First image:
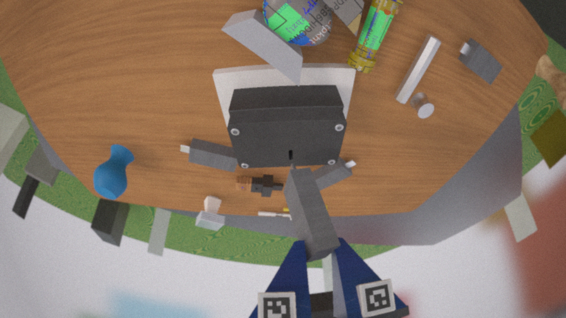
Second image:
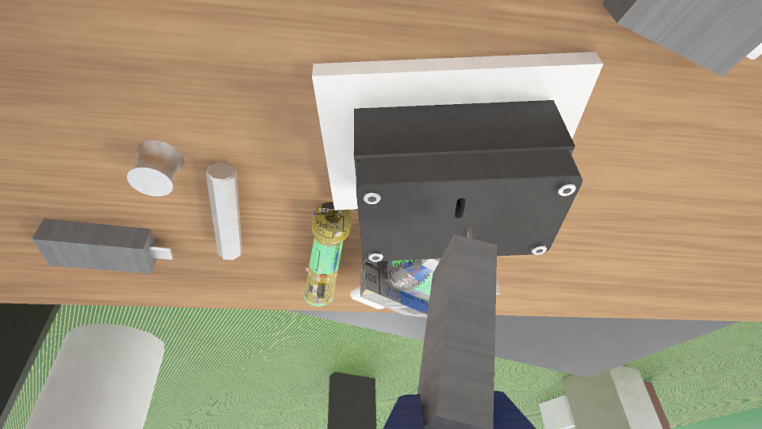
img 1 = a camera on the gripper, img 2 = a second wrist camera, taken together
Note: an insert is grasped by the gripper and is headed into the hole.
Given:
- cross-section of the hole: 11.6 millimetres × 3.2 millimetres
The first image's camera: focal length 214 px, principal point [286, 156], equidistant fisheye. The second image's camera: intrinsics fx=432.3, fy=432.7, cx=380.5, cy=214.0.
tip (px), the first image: [291, 167]
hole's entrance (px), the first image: [290, 155]
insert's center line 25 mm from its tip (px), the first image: [301, 197]
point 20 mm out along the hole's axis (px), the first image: [292, 177]
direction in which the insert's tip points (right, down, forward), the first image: [-0.25, -0.74, 0.62]
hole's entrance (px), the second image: [459, 208]
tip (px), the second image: [464, 233]
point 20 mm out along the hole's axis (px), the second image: [468, 253]
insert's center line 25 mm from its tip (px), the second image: [459, 297]
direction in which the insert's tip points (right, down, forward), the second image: [0.18, -0.77, 0.61]
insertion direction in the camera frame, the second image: [-0.03, -0.78, 0.63]
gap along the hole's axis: 12 mm
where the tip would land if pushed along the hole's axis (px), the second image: [459, 208]
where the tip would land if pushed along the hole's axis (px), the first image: [290, 155]
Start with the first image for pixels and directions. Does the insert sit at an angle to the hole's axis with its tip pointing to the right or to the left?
left
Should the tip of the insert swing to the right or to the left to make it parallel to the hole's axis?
right
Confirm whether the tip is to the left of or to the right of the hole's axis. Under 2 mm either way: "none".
none
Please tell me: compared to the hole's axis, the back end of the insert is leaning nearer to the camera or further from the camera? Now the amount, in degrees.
0.0°
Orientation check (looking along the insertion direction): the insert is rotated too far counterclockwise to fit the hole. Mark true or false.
False
